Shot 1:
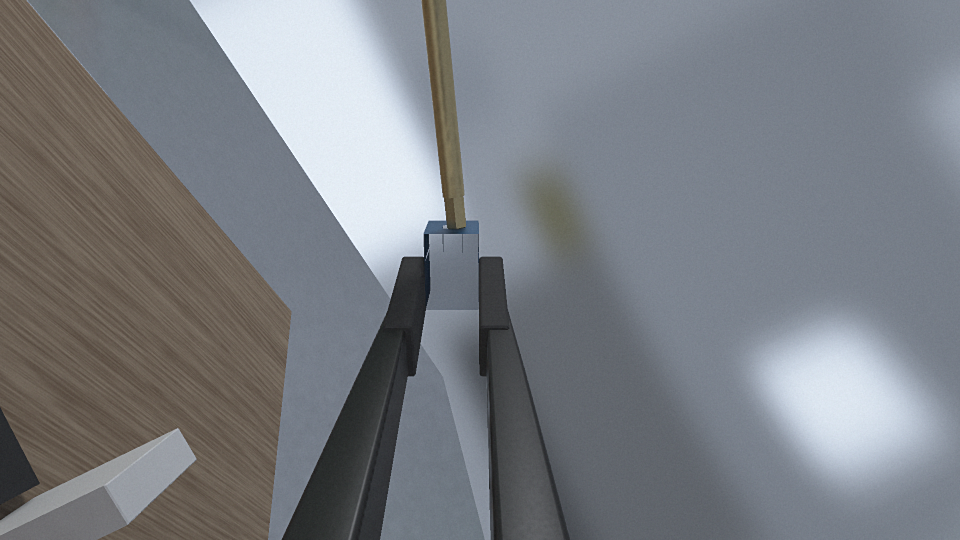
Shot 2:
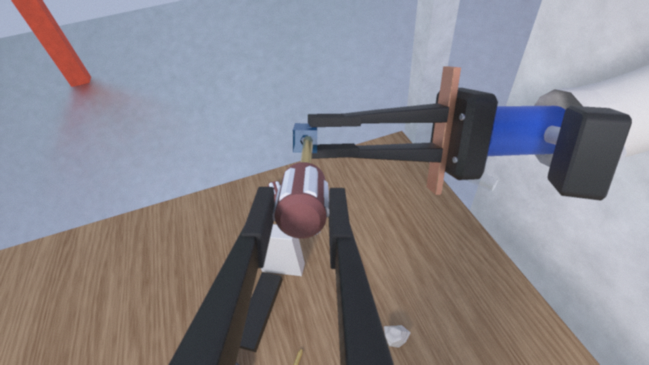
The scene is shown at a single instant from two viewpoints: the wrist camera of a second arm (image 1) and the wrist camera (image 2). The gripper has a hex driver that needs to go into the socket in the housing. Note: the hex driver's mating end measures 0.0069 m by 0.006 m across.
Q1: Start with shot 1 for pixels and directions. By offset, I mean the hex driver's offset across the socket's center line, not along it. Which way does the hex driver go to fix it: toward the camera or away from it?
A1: Away from the camera, 2.5 mm.
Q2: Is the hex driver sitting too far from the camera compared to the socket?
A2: No
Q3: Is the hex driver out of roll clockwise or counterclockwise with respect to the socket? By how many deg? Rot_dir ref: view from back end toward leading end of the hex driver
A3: 0°
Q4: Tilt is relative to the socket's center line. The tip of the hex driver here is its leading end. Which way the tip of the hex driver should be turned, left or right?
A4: It should be turned to the left.
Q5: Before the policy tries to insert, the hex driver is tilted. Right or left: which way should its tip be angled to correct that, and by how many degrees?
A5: Left, 5 degrees
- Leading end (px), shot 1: (456, 227)
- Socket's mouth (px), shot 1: (452, 226)
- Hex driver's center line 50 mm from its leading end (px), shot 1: (439, 56)
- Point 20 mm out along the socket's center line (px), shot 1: (451, 163)
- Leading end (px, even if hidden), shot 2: (308, 139)
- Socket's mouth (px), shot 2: (304, 141)
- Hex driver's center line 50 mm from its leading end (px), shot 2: (305, 167)
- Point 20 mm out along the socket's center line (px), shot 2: (303, 149)
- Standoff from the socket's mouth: 0.4 mm
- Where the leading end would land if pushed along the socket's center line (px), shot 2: (308, 139)
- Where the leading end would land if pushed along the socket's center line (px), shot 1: (456, 228)
